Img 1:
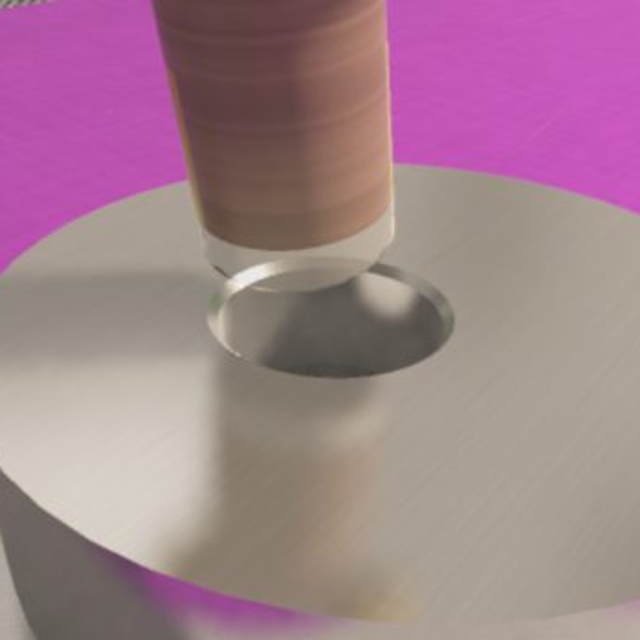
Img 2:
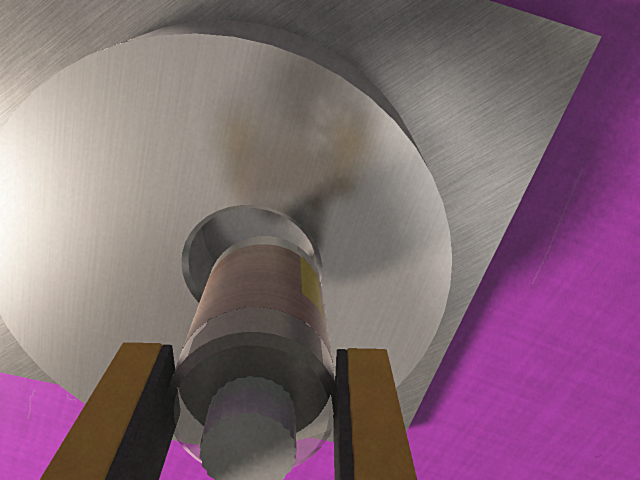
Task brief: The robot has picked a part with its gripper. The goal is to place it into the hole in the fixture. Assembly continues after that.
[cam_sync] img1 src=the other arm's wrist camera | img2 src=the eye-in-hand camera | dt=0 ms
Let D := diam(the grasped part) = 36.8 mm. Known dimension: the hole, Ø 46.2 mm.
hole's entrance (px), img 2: x=252, y=269
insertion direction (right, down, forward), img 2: [0.01, -0.45, 0.89]

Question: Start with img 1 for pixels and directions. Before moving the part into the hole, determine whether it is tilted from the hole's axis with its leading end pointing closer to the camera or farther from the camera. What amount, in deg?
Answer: farther, 7 deg

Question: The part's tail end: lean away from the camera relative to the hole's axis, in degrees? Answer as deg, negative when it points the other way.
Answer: -7

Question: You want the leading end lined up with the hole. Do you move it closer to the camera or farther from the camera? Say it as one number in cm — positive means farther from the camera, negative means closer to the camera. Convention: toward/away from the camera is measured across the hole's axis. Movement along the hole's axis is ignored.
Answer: -0.04
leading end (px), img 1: x=299, y=243
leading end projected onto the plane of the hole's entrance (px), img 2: x=269, y=265
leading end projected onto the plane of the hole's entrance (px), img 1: x=299, y=309
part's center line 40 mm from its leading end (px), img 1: x=273, y=30
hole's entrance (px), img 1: x=331, y=310
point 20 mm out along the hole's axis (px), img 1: x=334, y=217

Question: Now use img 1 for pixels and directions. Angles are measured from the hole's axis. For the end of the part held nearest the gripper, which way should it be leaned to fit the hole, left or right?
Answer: right

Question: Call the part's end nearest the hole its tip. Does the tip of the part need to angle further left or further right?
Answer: Further left
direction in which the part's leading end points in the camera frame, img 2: [-0.05, -0.31, 0.95]
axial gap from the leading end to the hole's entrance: 1.43 cm
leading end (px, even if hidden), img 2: x=265, y=286
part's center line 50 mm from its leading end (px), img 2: x=256, y=369
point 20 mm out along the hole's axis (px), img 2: x=244, y=300

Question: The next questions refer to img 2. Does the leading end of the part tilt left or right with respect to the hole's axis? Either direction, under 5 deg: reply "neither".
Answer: neither

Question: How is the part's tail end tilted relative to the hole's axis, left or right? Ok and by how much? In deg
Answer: right, 1 deg

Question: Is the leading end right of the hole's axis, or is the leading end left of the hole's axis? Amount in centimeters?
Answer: right, 0.57 cm

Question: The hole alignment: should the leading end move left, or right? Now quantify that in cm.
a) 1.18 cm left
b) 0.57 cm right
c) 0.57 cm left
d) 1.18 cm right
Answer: c
